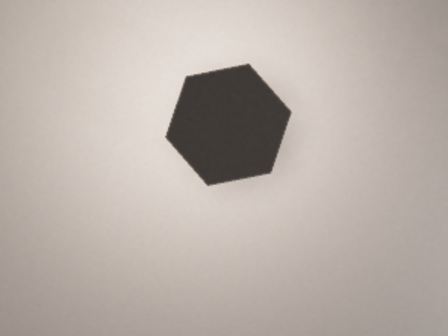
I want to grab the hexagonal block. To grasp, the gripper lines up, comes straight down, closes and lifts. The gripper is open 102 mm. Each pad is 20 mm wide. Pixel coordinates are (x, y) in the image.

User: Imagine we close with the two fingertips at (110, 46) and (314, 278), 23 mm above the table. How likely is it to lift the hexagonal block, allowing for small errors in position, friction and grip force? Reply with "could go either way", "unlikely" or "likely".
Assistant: could go either way
